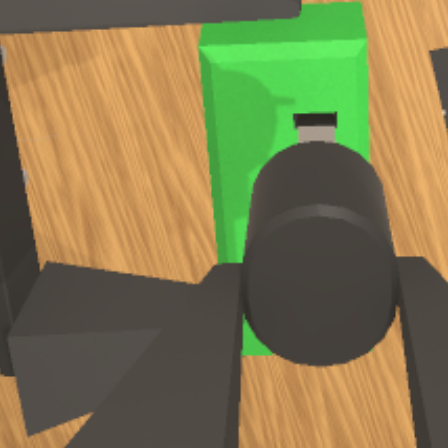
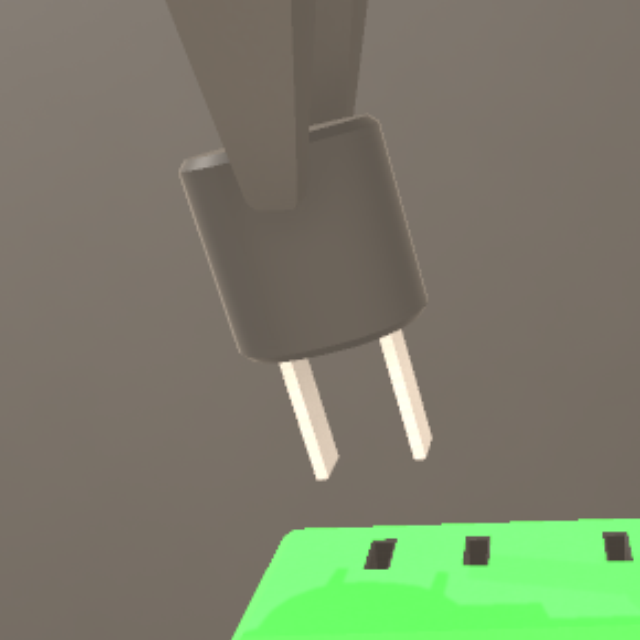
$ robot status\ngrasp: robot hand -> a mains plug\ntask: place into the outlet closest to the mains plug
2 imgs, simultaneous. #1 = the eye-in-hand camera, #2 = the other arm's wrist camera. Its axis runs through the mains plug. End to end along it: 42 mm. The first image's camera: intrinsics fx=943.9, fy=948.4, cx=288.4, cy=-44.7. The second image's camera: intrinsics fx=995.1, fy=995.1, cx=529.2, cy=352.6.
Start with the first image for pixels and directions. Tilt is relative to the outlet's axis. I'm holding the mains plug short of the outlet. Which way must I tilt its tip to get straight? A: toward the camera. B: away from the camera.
A
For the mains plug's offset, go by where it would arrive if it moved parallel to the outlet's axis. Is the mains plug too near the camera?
Yes
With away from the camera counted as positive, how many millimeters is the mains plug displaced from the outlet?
-6 mm
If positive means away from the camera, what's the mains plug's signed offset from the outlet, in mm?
-6 mm
